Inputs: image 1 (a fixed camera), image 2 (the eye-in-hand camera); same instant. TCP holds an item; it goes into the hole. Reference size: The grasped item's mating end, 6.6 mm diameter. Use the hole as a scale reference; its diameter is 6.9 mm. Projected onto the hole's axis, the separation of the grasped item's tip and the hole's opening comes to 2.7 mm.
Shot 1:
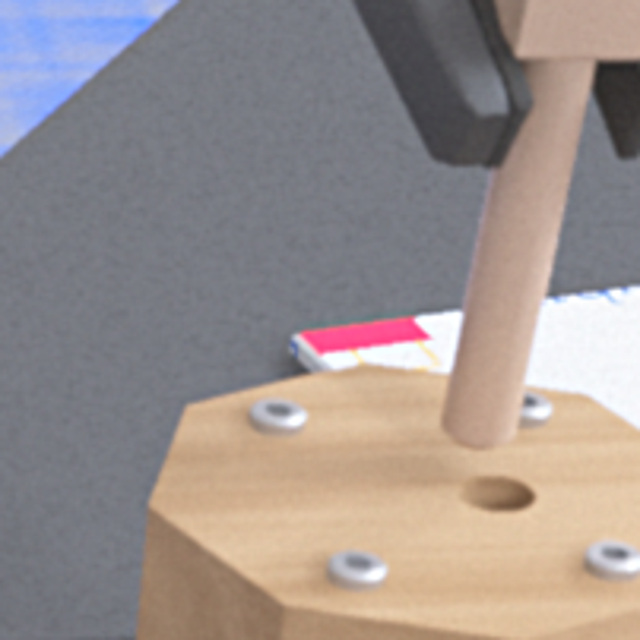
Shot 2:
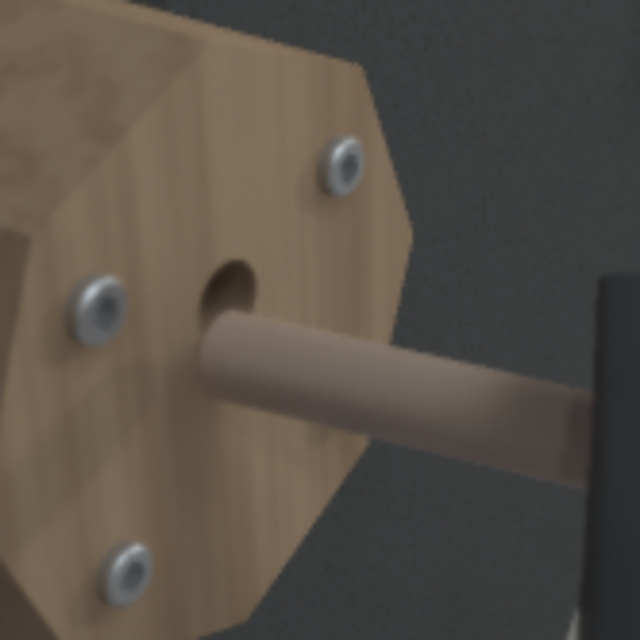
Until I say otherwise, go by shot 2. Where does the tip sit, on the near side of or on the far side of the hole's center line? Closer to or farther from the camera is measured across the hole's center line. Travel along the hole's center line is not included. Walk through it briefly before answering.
Shot 2: tip at (211, 352), hole at (227, 303)
Shot 1: tip at (475, 437), hole at (496, 494)
Let g be the gap along the axis, d the offset away from shot 2's camera, and s the offset downward in shot 2
s ≈ 3.8 mm
In shot 2 it looks 0.0 mm out along the axis: 0.83 g + 0.56 d - 0.01 s = 0.0
In shot 1 it looks 4.6 mm out along the axis: 0.89 g - 0.44 d + 0.14 s = 4.6
Solving: g = 2.7 mm, d = -3.9 mm
Answer: Near side

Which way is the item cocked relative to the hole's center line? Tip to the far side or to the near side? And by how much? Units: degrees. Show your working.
Tip at (211, 352)
20 mm back along its center line: (460, 410)
If it were straight, that would be at (448, 433)
The difference has a component of 5.0 px to the far side
At about 6.36 px/mm, that's 5.0 / 6.36 = 0.8 mm
Its tail end leans asin(0.8 / 20) = 2° that way, so its tip points to the near side
Answer: 2° to the near side

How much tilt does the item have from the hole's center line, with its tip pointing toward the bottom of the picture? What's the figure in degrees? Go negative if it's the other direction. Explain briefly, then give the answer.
Tip at (211, 352)
20 mm back along its center line: (460, 410)
If it were straight, that would be at (448, 433)
The difference has a component of 25.7 px toward the top of the picture
At about 14.57 px/mm, that's 25.7 / 14.57 = 1.8 mm
Its tail end leans asin(1.8 / 20) = 5° that way, so its tip points toward the bottom of the picture
Answer: +5
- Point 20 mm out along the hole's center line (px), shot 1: (522, 284)
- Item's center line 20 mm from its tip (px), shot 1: (517, 237)
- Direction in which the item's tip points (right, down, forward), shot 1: [-0.09, 0.82, 0.57]
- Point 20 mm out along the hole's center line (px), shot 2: (456, 379)
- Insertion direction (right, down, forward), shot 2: [-0.91, -0.28, 0.31]
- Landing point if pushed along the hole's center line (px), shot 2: (181, 341)
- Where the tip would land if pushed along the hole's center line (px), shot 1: (471, 465)

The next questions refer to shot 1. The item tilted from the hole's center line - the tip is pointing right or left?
Left

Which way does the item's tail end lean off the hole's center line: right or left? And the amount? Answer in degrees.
4° right
